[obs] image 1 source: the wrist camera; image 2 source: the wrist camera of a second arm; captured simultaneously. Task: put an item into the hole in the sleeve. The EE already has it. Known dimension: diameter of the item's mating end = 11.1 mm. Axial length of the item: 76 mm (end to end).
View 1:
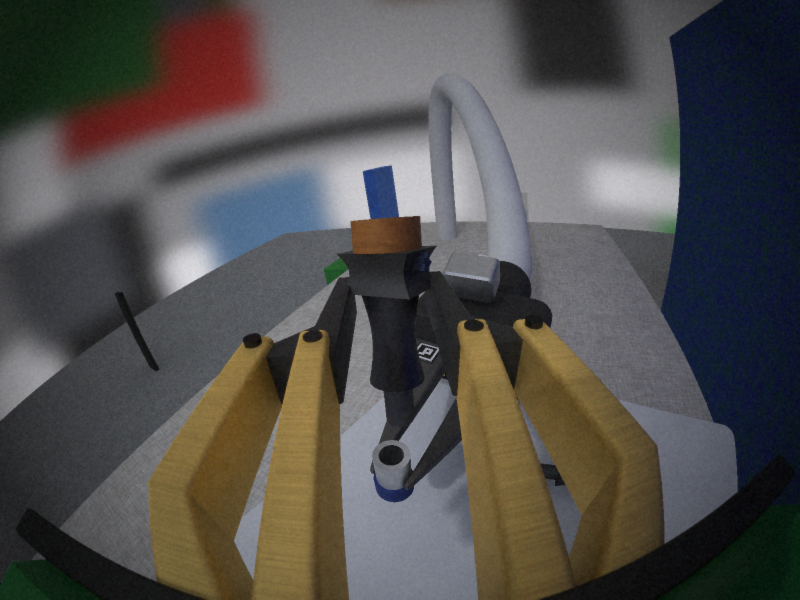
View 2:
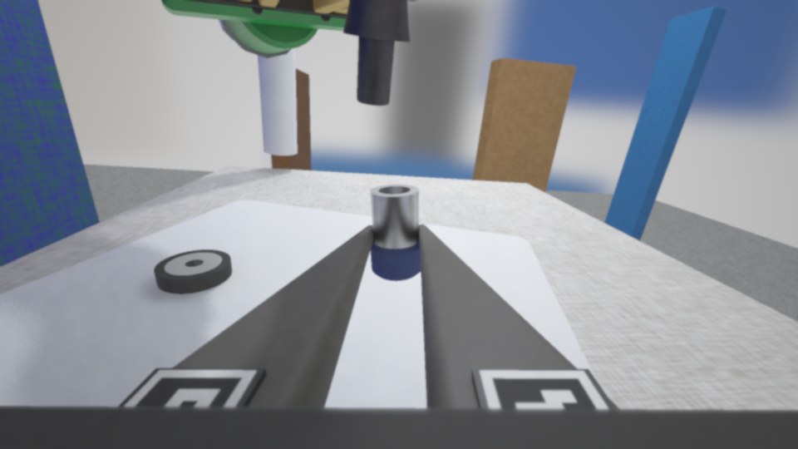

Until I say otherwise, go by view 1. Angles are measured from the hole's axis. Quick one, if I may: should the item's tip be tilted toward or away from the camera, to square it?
Away
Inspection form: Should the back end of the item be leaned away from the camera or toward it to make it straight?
The back end should be leaned 14° toward the camera.
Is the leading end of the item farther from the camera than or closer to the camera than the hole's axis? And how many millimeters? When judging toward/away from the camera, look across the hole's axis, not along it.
Closer, 3.1 mm
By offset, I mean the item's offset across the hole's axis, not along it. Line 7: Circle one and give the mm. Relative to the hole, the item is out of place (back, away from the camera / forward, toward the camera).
Forward, toward the camera, 3.1 mm
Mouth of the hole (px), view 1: (391,455)
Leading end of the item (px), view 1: (400,418)
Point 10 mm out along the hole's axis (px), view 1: (389,443)
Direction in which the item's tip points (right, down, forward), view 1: [0.07, 0.97, 0.25]
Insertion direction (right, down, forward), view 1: [0.04, 0.87, 0.48]
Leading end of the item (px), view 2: (373,101)
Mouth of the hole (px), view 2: (394,190)
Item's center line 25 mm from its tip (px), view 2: (378,13)
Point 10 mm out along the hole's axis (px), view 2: (393,163)
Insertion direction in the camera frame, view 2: [0.02, 0.93, 0.36]
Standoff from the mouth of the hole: 30.8 mm
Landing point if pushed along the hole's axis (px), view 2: (378,190)
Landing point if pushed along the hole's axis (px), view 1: (403,459)
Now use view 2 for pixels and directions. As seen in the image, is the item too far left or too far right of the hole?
Too far left
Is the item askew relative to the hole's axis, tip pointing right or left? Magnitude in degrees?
Left, 7°
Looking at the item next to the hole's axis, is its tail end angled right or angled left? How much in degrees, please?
Right, 7°
